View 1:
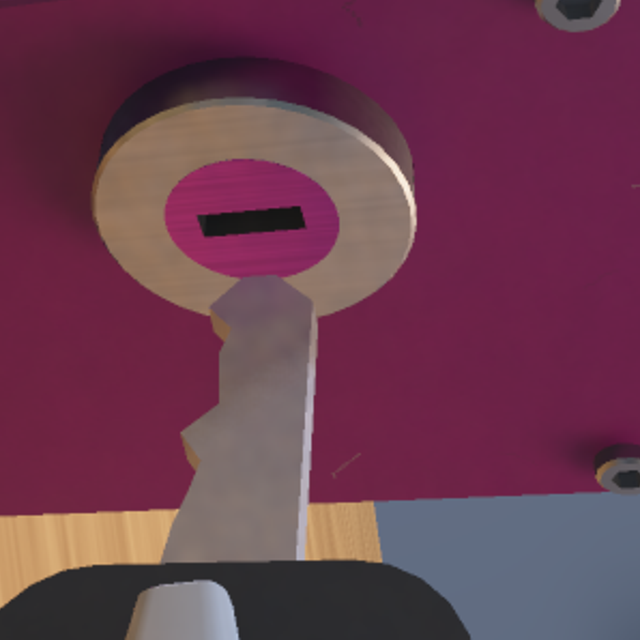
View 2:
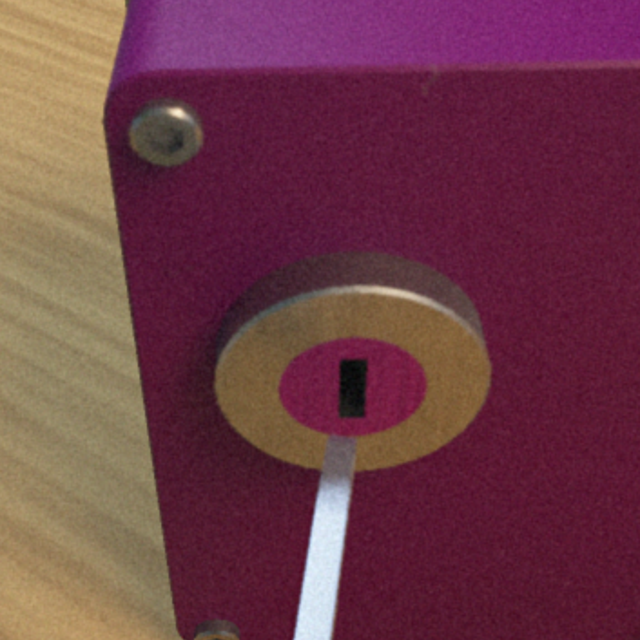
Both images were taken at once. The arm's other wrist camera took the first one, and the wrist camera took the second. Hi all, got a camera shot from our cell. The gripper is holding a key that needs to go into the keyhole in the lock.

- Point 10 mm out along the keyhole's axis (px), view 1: x=243, y=326
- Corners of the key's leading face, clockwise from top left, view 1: x=243, y=276, x=276, y=274, x=281, y=299, x=249, y=301
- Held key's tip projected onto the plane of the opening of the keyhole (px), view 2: x=338, y=377
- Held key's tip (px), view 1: x=262, y=288
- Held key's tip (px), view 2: x=342, y=445
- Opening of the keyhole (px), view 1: x=251, y=221
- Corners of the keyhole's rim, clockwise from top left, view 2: x=339, y=358, x=368, y=358, x=364, y=417, x=337, y=418

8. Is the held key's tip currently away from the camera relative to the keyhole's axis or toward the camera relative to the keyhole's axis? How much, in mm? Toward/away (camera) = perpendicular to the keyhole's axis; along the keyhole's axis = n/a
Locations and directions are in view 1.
Toward, 2 mm

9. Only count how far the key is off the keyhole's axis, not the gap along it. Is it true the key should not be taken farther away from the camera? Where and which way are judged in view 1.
No
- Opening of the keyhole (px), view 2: x=352, y=388

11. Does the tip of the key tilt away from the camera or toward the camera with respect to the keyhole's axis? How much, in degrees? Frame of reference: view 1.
Away, 10 degrees

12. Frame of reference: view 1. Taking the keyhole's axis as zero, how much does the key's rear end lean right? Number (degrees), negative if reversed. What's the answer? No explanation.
-2
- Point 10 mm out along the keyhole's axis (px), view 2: x=360, y=476

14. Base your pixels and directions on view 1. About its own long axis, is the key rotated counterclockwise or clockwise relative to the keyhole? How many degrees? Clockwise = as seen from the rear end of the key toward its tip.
Clockwise, 1 degree
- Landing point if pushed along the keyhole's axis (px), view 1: x=267, y=207

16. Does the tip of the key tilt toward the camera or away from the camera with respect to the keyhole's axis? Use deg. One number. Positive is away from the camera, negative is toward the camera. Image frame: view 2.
1

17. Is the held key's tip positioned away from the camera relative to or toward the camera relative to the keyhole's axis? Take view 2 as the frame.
Toward
